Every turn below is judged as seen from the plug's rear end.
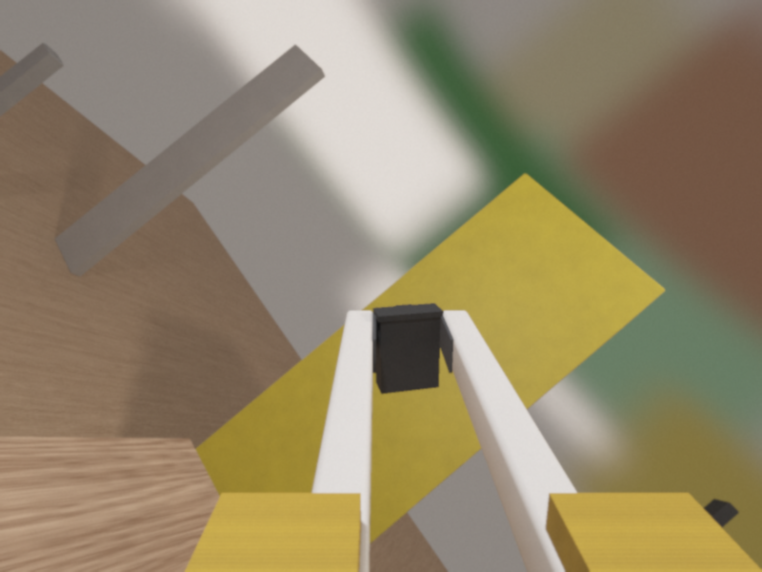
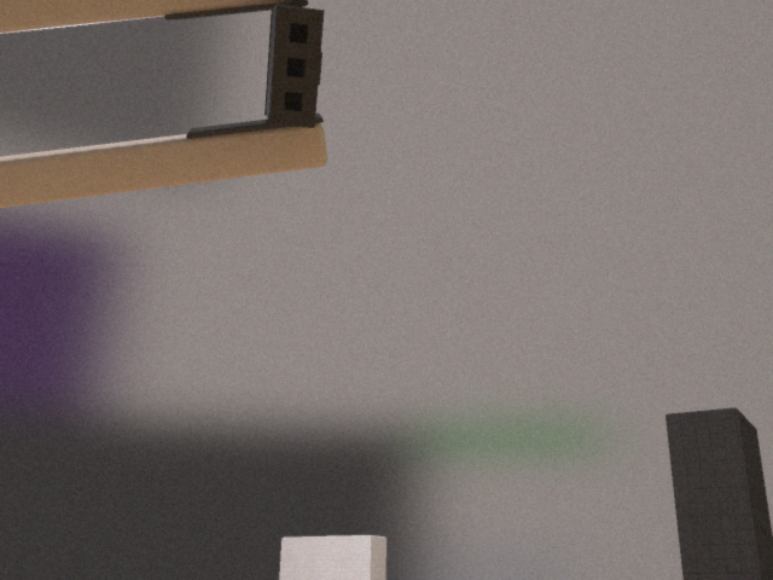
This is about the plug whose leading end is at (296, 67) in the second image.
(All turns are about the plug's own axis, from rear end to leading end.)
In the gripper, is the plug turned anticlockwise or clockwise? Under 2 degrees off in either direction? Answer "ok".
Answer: Anticlockwise
